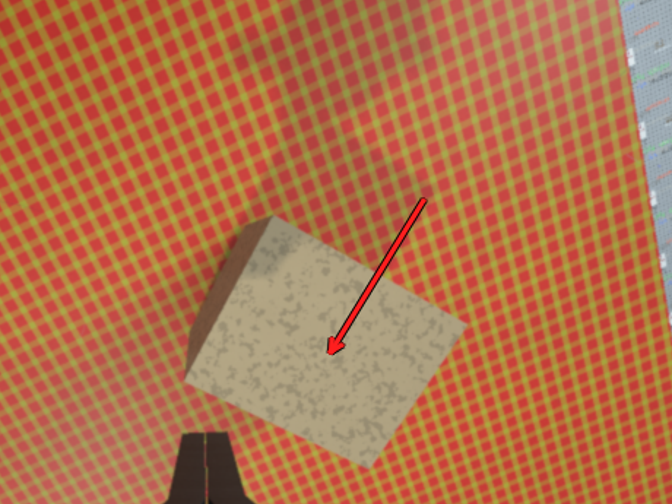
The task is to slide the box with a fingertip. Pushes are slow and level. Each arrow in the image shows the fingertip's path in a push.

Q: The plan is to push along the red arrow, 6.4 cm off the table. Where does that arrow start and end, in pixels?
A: From (423, 200) to (330, 351)

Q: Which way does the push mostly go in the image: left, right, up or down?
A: down

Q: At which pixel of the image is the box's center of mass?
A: (297, 328)

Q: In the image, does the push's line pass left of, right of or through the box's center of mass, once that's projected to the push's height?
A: Right of it

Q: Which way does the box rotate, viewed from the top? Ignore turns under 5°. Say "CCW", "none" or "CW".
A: CW
